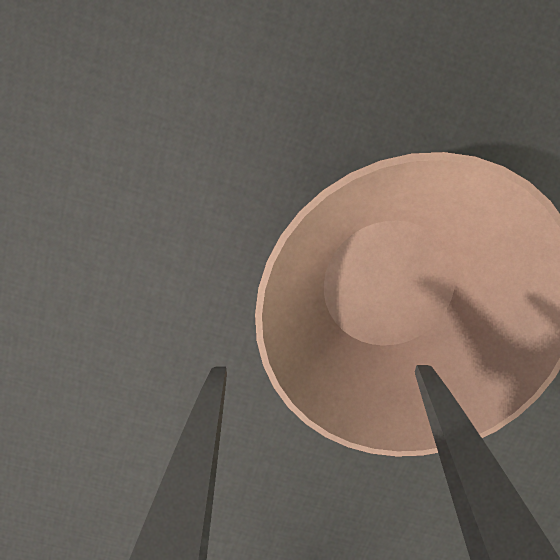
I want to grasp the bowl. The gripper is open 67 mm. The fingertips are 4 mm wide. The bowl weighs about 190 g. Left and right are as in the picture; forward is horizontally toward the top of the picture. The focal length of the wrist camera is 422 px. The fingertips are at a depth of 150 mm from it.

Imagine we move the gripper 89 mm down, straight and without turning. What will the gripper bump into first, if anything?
Nothing

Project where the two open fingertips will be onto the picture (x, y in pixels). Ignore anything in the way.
(245, 289) and (366, 288)

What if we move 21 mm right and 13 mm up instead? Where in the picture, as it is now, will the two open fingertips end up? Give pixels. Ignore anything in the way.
(286, 389) and (492, 387)
